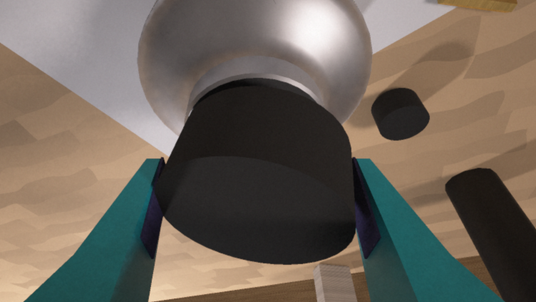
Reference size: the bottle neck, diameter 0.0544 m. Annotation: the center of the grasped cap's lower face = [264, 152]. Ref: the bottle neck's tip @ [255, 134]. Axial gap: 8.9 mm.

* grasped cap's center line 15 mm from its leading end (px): [257, 187]
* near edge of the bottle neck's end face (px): [252, 77]
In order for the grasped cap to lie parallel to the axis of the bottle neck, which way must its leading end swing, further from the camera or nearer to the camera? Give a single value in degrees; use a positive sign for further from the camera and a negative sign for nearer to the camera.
0
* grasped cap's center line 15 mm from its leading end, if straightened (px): [266, 187]
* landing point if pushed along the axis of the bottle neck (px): [263, 134]
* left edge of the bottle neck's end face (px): [188, 136]
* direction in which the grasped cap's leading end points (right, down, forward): [0.19, -0.70, 0.69]
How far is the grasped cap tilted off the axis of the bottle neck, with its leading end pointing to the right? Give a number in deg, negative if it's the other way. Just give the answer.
11
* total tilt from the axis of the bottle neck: 11°
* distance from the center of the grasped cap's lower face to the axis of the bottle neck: 3.0 mm
